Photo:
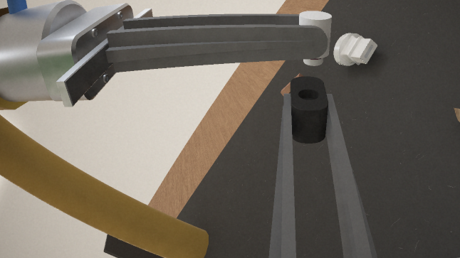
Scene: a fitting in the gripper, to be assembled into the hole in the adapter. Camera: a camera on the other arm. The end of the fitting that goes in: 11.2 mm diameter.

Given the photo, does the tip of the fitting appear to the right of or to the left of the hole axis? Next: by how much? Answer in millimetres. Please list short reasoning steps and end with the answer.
Tip at (312, 62), hole at (308, 94)
Gap along the axis ≈ 18.9 mm
Pushed straight in, it lands at (311, 90)
Its miss has a component of 2.7 px right
Scale that way ≈ 1.67 px/mm
Offset = 2.7 / 1.67 = 1.6 mm
Final answer: Right, 1.6 mm
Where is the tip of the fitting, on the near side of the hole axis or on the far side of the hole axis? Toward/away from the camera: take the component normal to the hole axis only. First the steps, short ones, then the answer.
Tip at (312, 62), hole at (308, 94)
Gap along the axis ≈ 18.9 mm
Pushed straight in, it lands at (311, 90)
Its miss has a component of 4.1 px to the far side
Scale that way ≈ 0.82 px/mm
Offset = 4.1 / 0.82 = 5.0 mm
Final answer: Far side
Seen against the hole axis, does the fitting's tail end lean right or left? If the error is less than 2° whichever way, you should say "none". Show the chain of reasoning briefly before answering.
Tip at (312, 62)
20 mm back along its center line: (314, 29)
If it were straight, that would be at (314, 29)
The difference has a component of 0.4 px right
At about 1.82 px/mm, that's 0.4 / 1.82 = 0.2 mm
Its tail end leans asin(0.2 / 20) = 1° that way, so its tip points left
Final answer: none
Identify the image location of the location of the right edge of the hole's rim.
(319, 95)
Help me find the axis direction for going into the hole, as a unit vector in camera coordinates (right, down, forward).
[0.00, 0.85, 0.52]
